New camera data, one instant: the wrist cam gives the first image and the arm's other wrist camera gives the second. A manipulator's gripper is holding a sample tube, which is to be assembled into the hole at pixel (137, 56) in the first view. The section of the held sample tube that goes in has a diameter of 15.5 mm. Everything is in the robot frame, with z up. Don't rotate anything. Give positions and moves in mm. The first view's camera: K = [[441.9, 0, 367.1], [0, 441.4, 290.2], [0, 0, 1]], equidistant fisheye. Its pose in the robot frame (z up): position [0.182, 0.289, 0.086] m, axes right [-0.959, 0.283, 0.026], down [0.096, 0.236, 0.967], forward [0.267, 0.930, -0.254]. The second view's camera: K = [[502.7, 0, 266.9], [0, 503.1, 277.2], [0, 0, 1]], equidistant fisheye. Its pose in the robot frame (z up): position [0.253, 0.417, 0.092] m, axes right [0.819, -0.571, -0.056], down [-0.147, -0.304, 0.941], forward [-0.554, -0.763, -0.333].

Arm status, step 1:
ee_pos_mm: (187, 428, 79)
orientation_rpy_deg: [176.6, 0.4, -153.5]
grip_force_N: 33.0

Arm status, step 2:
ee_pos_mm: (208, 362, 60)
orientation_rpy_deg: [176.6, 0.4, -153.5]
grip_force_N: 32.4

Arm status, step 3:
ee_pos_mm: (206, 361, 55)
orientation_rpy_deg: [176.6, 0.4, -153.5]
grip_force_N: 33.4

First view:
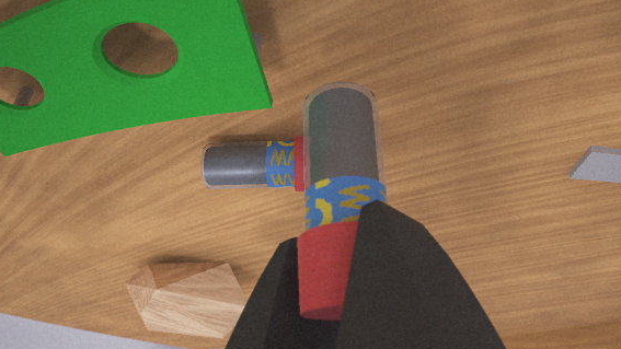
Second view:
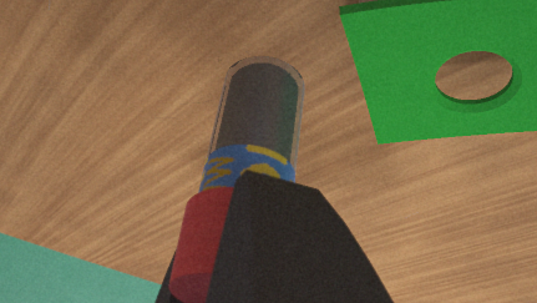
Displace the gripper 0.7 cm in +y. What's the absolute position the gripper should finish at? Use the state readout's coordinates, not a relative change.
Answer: (206, 368, 55)
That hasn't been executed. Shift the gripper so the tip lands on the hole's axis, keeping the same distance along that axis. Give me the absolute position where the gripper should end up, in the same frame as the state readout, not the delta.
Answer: (242, 335, 55)
